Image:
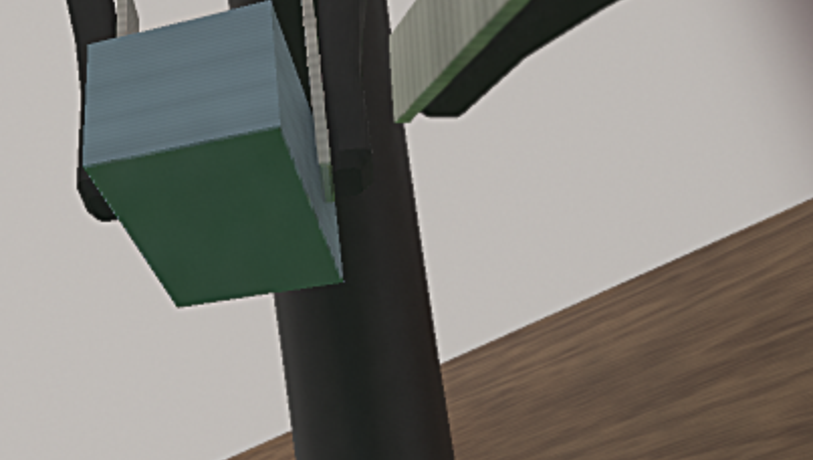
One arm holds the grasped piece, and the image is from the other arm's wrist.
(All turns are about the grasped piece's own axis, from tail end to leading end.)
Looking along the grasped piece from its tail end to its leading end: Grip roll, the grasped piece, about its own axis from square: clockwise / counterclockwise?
Clockwise

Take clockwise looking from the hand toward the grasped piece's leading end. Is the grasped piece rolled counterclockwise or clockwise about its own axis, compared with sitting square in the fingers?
Clockwise

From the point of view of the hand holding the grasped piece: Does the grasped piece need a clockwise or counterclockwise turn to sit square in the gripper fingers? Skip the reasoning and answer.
Counterclockwise
